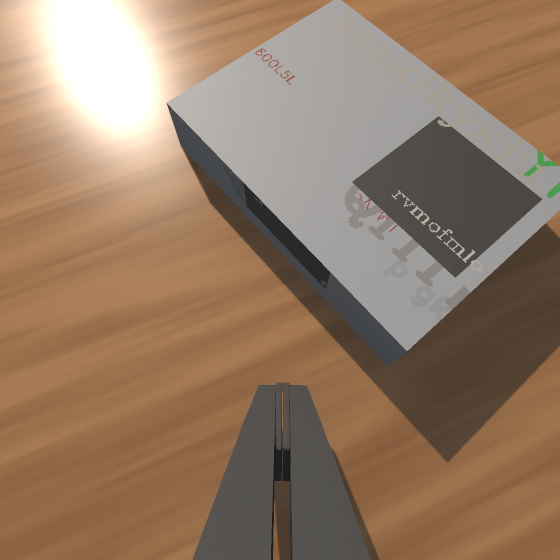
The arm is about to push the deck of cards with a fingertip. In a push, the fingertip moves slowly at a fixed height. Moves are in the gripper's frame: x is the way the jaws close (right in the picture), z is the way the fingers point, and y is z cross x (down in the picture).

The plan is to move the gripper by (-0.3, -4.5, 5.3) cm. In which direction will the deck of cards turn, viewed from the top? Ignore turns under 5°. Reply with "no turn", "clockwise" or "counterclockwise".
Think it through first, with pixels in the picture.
The push goes from (282, 397) to (274, 151).
In the picture, it goes mostly up.
The center of mass is at (360, 163). Projected to the push's height, it's at (358, 169).
The push's line passes left of the center of mass.
Pushing up, left of the center of mass, turns it clockwise.
Answer: clockwise
